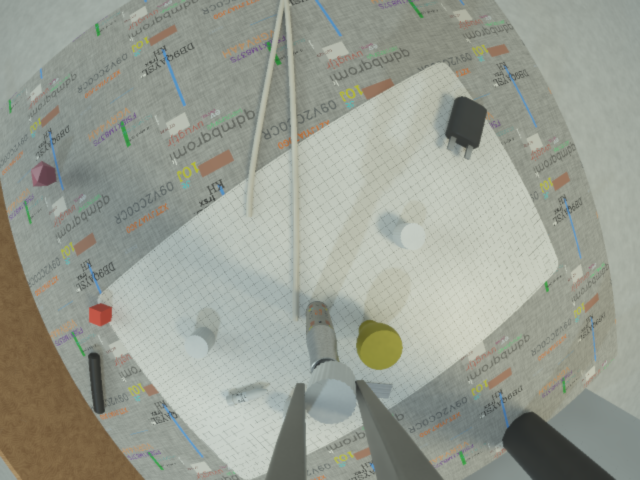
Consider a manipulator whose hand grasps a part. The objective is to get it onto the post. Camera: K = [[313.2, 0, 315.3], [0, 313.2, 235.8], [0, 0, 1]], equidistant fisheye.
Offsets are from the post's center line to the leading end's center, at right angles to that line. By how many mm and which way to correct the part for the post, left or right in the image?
2.8 mm left

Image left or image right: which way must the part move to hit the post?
Image left

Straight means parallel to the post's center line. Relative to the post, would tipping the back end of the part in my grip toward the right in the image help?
Yes

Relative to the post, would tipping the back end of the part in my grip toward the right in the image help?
Yes

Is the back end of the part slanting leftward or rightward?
It slants leftward.

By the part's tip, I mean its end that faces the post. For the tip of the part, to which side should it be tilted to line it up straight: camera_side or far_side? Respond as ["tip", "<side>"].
["tip", "camera_side"]

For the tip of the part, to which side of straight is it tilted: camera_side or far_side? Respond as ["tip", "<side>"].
["tip", "far_side"]

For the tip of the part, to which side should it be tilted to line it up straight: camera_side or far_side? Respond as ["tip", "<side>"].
["tip", "camera_side"]
